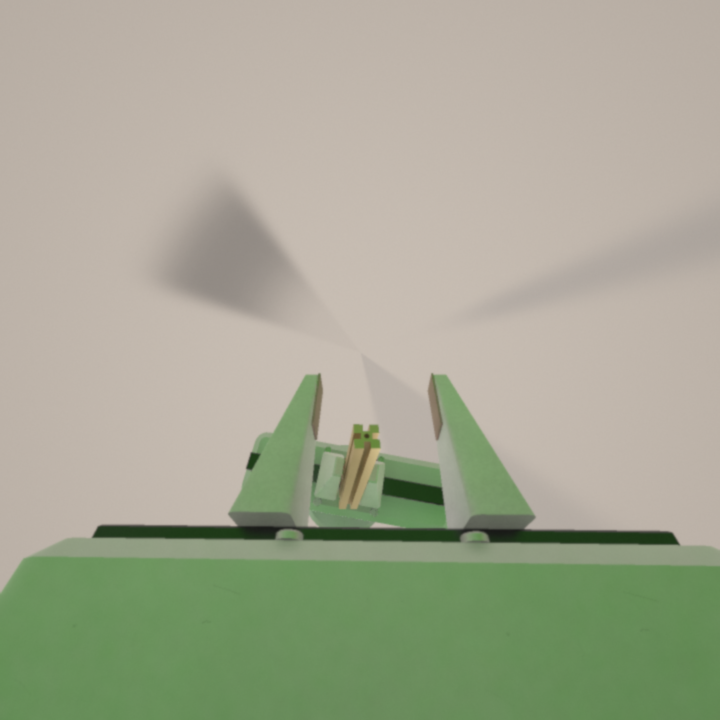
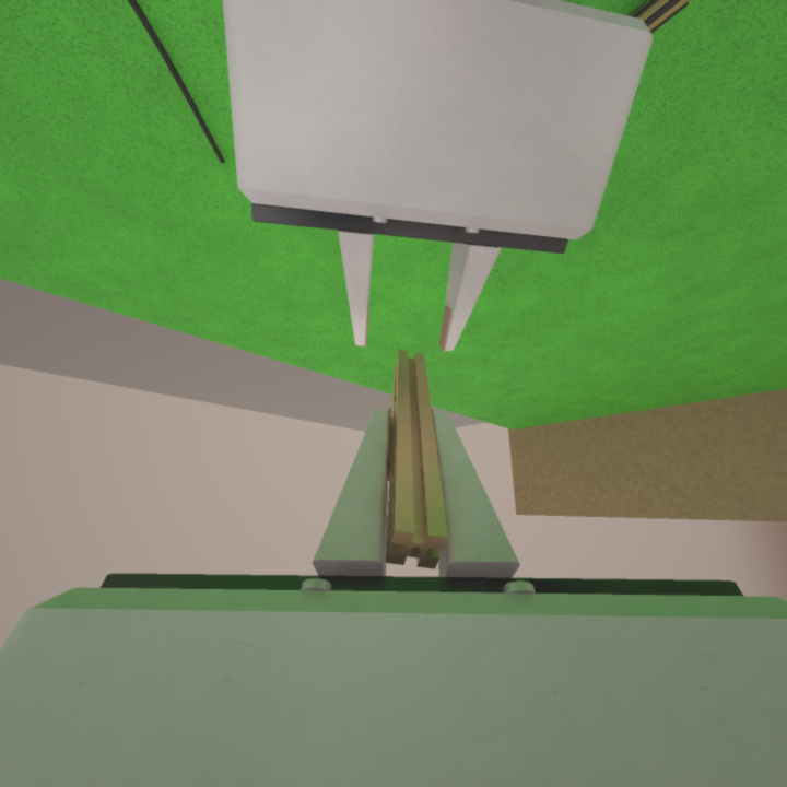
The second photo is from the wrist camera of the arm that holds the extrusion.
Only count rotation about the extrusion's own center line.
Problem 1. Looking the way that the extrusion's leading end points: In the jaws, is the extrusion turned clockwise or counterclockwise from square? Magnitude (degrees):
11 degrees clockwise
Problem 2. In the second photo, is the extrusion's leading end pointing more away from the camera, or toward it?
away
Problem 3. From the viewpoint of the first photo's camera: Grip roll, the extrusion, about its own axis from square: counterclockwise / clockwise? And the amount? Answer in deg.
11 degrees counterclockwise
